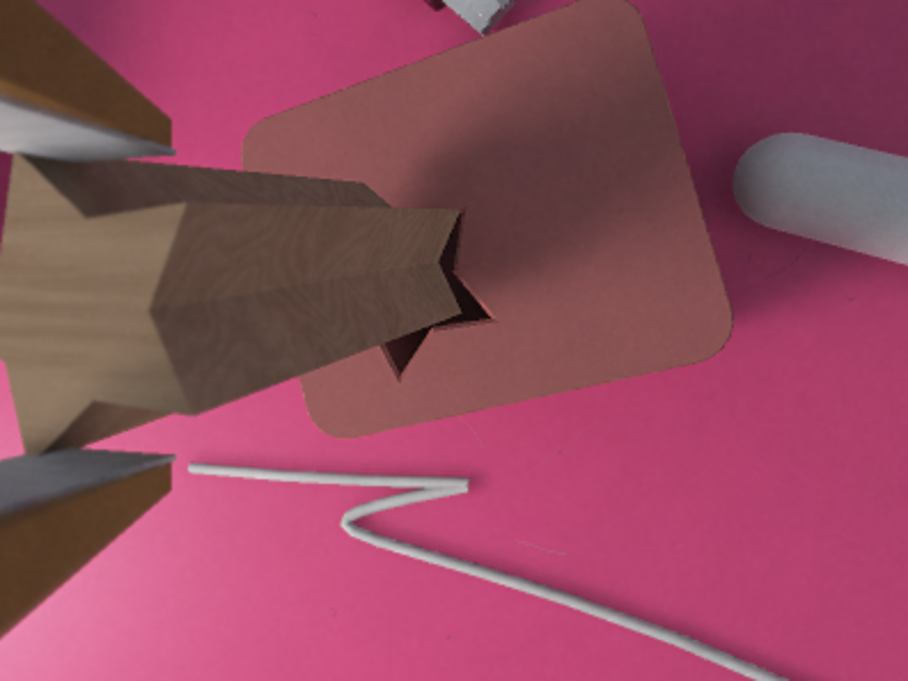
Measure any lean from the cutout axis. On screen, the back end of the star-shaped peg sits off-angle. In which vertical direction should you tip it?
Up
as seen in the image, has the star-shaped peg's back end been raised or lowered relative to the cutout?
it's been lowered.
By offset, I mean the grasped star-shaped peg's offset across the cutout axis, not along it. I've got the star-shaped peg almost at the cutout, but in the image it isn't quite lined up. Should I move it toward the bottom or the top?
bottom
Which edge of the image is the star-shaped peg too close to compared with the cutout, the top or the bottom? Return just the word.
top
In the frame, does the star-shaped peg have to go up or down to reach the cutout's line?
It has to go down in the frame.
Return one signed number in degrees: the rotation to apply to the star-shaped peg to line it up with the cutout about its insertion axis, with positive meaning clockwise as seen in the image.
-15
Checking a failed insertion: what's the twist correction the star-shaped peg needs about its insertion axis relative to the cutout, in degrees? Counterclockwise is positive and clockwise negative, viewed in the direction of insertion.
15°
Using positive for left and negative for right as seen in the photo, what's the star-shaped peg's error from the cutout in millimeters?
+1 mm
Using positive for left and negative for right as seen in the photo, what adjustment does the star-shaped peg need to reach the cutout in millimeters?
-1 mm
